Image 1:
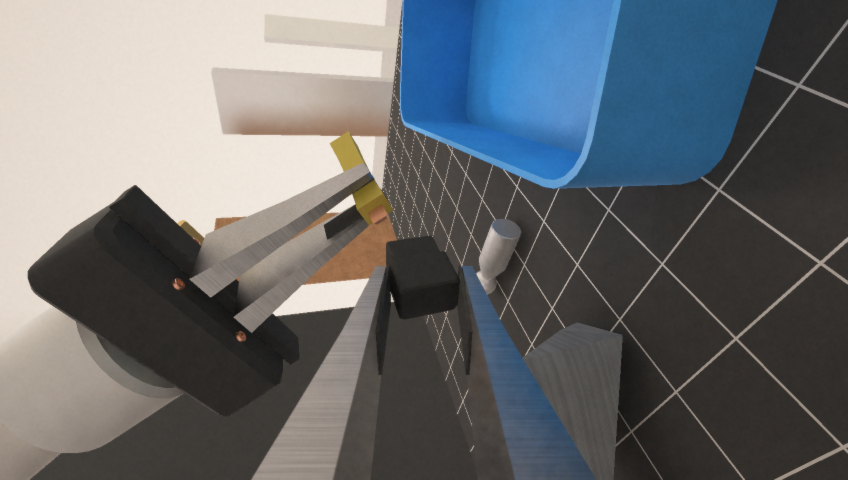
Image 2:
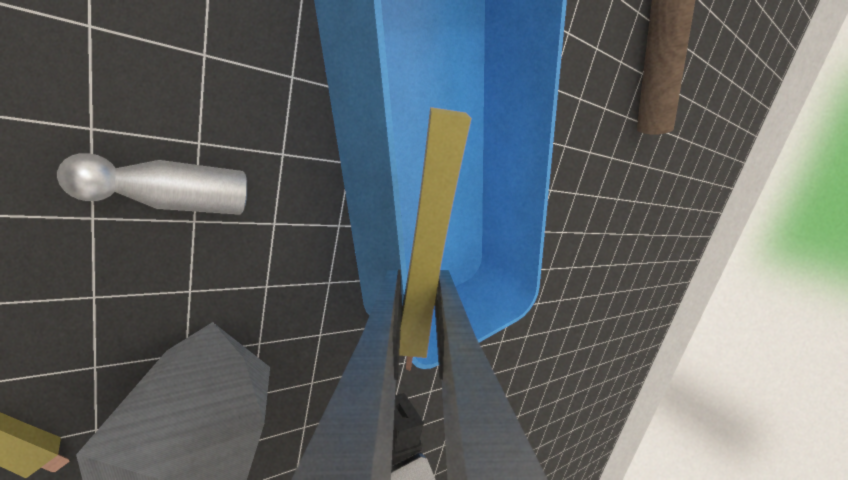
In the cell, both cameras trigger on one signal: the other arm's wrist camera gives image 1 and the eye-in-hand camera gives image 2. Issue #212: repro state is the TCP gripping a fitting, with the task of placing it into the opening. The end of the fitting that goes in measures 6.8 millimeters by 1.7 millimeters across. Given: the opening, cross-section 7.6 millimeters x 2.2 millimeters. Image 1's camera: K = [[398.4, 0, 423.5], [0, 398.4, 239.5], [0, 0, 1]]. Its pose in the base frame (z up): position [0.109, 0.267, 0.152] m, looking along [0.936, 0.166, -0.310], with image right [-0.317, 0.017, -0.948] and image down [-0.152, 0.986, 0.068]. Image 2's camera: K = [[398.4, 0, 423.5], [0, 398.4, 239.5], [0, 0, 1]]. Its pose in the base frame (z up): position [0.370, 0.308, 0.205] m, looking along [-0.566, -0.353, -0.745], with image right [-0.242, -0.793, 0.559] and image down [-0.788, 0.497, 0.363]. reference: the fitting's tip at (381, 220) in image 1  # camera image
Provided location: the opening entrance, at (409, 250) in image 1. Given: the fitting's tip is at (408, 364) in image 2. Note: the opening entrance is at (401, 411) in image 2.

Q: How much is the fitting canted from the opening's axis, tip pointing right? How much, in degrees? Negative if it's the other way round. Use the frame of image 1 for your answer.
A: 3
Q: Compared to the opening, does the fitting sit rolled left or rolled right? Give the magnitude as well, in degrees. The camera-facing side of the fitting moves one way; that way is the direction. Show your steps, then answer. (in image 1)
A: Across its tip, its midline runs from (375, 224) to (387, 216)
Matched to the opening, that would run from (374, 221) to (388, 219)
So it's rolled about 29° left
So: 29 deg left
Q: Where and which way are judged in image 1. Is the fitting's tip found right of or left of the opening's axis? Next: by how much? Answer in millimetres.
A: 5.4 mm left
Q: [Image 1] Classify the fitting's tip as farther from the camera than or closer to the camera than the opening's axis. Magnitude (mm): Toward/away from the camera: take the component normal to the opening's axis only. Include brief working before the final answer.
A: Image 1: tip at (381, 220), opening at (409, 250)
Image 2: tip at (408, 364), opening at (401, 411)
Let g be the gap along the axis, d the offset away from image 1's camera, and s the offset to the right in image 1
s ≈ -5.4 mm
In image 1 it looks 15.3 mm out along the axis: 0.7 g - 0.72 d - 0.02 s = 15.3
In image 2 it looks -1.3 mm across the axis (right is positive): -0.95 d - 0.32 s = -1.3
Solving: g = 25.0 mm, d = 3.2 mm
So: 3.2 mm farther
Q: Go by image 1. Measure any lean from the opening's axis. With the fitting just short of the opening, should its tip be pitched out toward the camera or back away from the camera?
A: Back away from the camera
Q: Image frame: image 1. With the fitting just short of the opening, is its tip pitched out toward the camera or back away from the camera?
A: Out toward the camera
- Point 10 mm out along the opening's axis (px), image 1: (401, 232)
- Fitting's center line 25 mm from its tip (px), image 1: (366, 191)
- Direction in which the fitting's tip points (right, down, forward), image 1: [0.34, 0.56, -0.76]
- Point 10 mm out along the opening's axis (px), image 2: (406, 389)
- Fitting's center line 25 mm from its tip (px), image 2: (418, 301)
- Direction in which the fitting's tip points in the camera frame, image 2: [-0.15, 0.91, 0.39]
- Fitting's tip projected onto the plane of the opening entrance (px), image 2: (395, 422)
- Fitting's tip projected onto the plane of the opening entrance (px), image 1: (397, 262)
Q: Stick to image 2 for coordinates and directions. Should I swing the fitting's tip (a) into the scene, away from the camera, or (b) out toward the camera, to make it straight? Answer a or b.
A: b
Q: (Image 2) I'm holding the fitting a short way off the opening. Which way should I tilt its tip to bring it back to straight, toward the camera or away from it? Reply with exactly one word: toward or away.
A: toward
